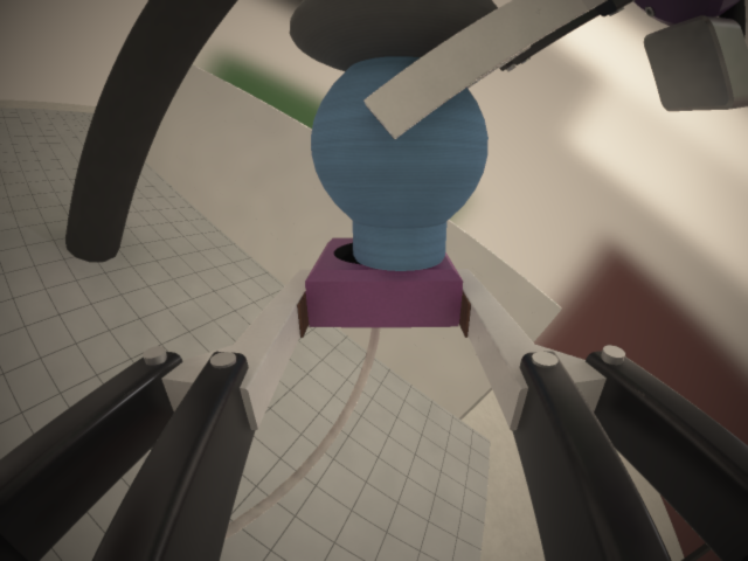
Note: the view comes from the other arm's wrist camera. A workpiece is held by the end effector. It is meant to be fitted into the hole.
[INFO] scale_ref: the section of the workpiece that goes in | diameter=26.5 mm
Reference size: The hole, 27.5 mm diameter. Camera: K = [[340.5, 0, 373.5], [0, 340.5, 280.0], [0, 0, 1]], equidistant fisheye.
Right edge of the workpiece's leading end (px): (442, 256)
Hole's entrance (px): (377, 251)
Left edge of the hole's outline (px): (334, 251)
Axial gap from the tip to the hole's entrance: 0.5 mm
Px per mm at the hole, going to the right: 3.2
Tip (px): (399, 256)
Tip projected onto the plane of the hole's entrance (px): (399, 258)

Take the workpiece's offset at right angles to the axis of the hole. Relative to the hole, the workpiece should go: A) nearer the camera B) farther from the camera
B

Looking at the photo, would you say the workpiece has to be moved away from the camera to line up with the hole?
Yes
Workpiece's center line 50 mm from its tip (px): (398, 79)
